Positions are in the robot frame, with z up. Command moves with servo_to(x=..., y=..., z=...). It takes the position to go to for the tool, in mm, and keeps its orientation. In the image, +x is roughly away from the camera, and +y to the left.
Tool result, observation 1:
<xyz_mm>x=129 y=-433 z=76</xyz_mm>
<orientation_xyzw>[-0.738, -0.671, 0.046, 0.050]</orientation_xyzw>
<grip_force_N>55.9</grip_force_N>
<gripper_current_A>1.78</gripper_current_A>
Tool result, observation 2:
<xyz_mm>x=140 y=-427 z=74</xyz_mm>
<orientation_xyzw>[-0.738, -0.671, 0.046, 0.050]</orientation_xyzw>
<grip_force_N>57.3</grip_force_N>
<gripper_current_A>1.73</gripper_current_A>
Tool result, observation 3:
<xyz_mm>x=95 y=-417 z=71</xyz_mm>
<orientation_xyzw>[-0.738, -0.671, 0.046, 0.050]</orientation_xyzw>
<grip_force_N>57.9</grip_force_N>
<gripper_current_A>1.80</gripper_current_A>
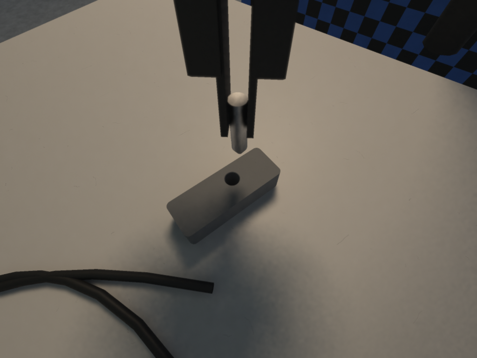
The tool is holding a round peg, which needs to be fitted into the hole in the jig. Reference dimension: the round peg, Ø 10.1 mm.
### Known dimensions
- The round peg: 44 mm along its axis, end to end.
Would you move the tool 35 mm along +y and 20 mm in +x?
servo_to(x=115, y=-382, z=71)
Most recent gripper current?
1.80 A
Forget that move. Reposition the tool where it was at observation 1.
servo_to(x=129, y=-433, z=76)
